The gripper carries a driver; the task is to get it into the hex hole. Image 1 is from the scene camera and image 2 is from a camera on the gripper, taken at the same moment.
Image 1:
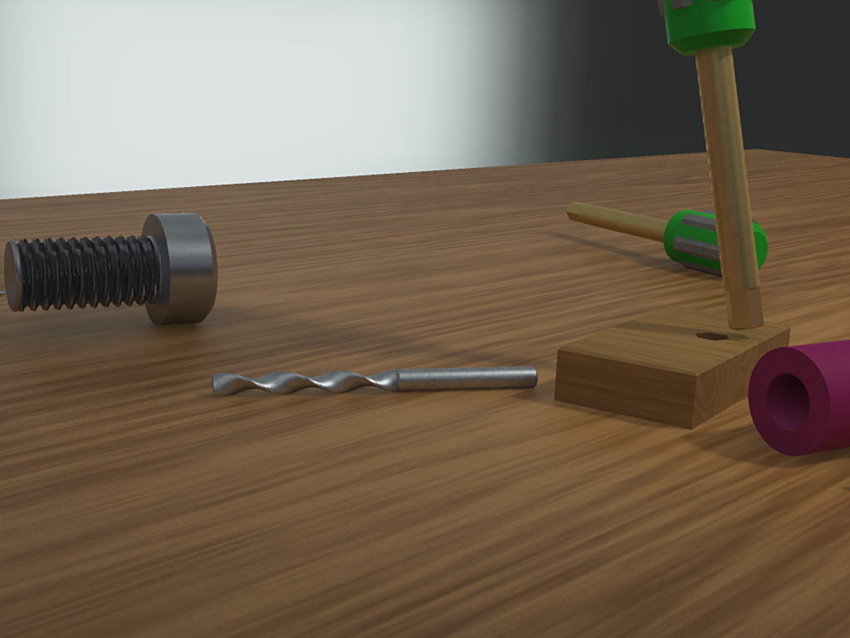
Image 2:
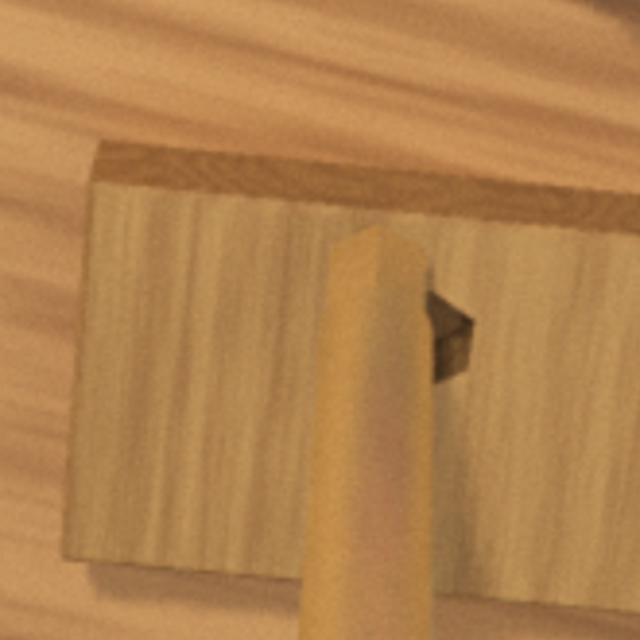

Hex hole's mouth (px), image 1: (712,336)
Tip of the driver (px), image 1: (746,327)
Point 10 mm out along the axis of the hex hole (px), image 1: (716,296)
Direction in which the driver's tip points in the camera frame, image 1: [0.14, 0.99, 0.07]
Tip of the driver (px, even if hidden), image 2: (378,267)
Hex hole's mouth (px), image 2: (424,341)
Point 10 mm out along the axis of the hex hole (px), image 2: (430,385)
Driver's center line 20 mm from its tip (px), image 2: (373,409)
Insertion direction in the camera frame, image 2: [0.01, -0.37, 0.93]
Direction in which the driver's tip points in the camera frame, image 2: [0.05, -0.57, 0.82]
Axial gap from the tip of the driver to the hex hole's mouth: 2.5 mm
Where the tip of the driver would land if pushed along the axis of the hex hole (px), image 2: (377,257)
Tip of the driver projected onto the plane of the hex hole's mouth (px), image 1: (745,337)
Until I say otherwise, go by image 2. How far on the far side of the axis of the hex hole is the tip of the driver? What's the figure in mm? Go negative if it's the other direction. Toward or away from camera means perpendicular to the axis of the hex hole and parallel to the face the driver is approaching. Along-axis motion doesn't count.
-7.7
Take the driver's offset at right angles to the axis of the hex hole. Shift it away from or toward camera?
Away
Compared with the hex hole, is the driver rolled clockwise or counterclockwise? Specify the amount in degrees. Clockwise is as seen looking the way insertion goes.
6° counterclockwise
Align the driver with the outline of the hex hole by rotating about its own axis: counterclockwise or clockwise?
Clockwise
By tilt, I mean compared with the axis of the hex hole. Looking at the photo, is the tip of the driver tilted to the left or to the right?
To the right.
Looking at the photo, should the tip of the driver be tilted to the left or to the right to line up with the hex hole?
To the left.
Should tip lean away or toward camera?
away
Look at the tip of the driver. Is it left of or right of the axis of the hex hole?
Left
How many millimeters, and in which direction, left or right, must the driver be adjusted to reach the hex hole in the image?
3.1 mm, right
